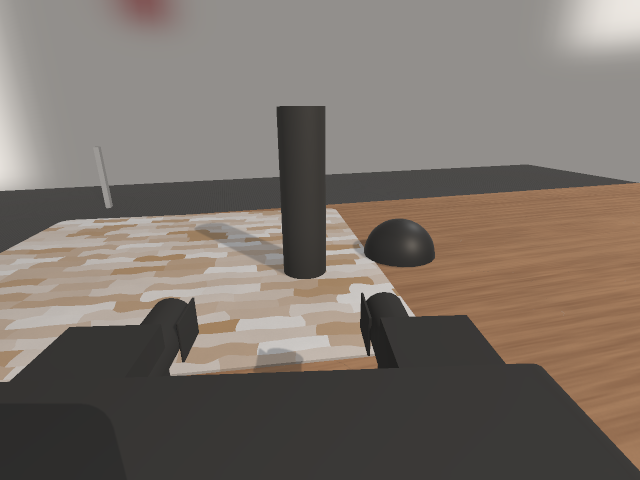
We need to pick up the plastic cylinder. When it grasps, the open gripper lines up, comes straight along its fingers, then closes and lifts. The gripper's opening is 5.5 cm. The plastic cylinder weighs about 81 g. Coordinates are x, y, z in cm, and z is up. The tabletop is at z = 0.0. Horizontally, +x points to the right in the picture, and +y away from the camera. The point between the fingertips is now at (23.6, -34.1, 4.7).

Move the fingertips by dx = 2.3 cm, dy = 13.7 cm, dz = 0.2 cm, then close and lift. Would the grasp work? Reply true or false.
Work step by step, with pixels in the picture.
Open fingertips: (293, 208) and (372, 206)
Their height above the table: 4.9 cm
Way in: a finger hits the plastic cylinder at (292, 202).
Answer: false

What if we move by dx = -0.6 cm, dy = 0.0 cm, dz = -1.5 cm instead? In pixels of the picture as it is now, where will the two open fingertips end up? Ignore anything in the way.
(185, 353) and (342, 348)

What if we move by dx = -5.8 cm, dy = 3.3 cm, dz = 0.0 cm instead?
(84, 274) and (215, 271)

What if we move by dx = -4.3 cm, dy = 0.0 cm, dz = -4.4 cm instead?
(97, 417) and (244, 412)

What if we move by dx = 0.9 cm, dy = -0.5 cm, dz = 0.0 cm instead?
(220, 323) and (390, 317)

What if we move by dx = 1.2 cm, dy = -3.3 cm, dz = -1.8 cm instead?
(211, 437) and (416, 428)

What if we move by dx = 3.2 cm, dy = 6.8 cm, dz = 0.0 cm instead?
(301, 244) and (407, 241)

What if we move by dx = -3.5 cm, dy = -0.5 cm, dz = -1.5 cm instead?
(93, 363) and (258, 357)
